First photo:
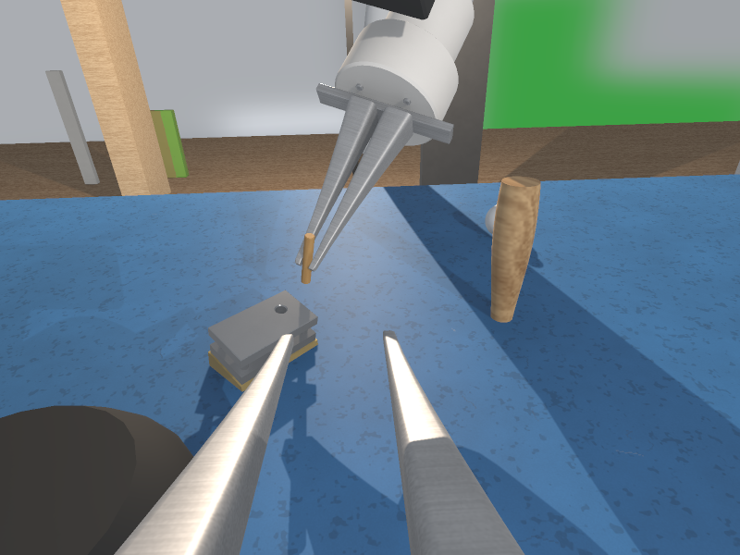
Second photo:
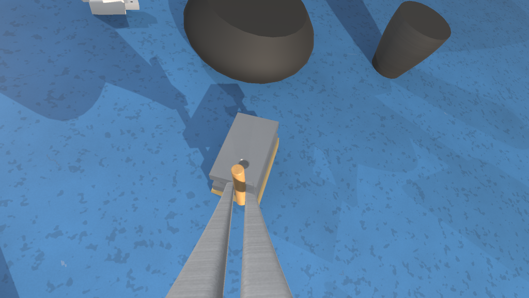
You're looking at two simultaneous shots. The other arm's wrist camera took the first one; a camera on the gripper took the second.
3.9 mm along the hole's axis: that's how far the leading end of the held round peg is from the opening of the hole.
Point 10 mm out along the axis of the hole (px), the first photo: (281, 296)
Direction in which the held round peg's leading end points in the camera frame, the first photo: [-0.17, 0.77, 0.62]

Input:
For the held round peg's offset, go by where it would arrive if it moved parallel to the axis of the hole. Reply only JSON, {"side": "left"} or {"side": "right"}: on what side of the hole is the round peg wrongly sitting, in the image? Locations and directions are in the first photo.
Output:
{"side": "right"}

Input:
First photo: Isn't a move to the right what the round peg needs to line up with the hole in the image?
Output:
No
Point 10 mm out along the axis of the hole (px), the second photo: (242, 155)
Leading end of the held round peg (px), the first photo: (305, 281)

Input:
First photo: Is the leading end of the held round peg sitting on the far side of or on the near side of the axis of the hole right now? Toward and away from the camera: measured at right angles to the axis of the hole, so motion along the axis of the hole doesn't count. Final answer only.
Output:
Far side

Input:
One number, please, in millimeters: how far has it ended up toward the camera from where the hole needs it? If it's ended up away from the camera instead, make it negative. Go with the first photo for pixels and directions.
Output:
-23 mm
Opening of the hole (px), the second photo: (243, 163)
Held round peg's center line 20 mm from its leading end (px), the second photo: (239, 184)
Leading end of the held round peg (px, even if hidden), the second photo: (241, 200)
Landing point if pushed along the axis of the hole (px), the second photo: (242, 203)

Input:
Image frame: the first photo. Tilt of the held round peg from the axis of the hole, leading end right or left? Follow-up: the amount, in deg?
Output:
0°
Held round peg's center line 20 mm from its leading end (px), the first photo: (307, 256)
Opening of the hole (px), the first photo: (281, 309)
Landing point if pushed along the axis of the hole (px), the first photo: (305, 285)
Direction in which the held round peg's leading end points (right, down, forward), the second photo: [-0.01, 0.57, 0.82]

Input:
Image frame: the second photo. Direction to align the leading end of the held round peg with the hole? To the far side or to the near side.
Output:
Far side

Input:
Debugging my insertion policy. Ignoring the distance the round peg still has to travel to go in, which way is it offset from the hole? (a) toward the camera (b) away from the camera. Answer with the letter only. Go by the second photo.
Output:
a
